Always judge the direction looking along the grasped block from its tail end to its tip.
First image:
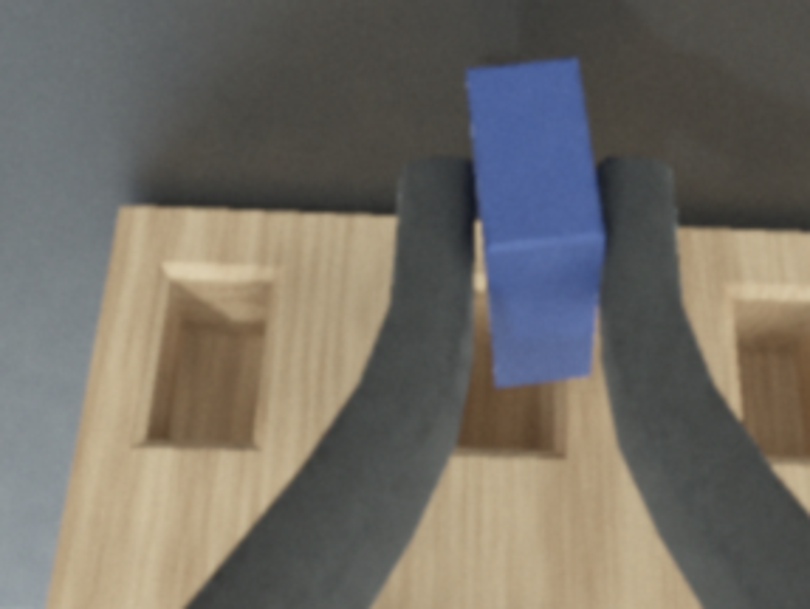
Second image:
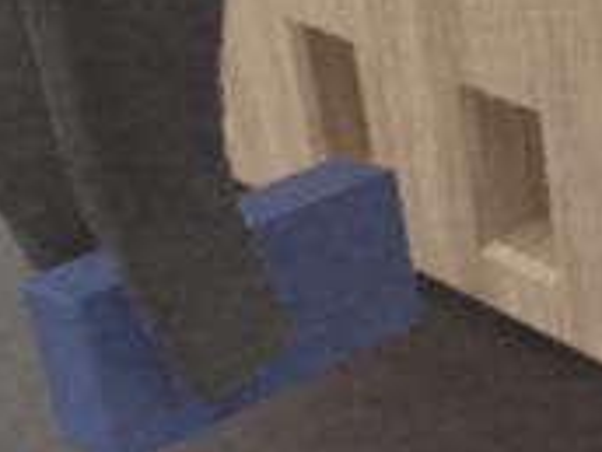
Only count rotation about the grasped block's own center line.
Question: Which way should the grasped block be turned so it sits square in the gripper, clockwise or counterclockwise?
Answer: Clockwise
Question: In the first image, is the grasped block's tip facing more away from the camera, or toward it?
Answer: Away
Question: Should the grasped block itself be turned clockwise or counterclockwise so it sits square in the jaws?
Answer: Clockwise
